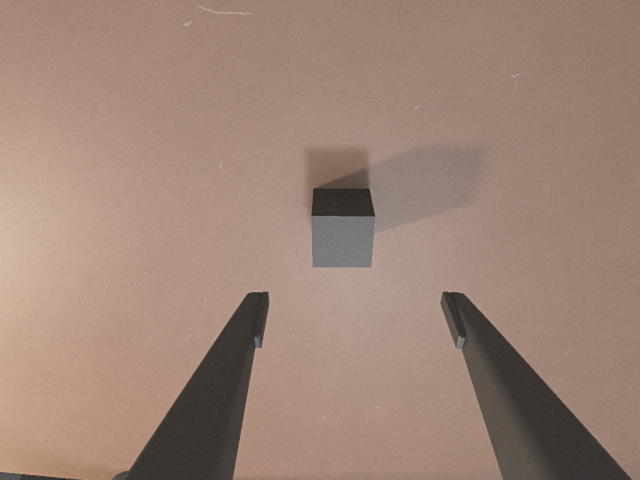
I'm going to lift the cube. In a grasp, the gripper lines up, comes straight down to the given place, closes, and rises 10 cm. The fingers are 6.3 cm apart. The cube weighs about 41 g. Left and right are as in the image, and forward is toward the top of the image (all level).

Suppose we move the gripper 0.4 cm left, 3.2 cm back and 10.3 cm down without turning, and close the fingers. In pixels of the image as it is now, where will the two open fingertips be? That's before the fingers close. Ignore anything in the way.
[286, 227] and [386, 226]

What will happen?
It's held firmly, and lifts cleanly.
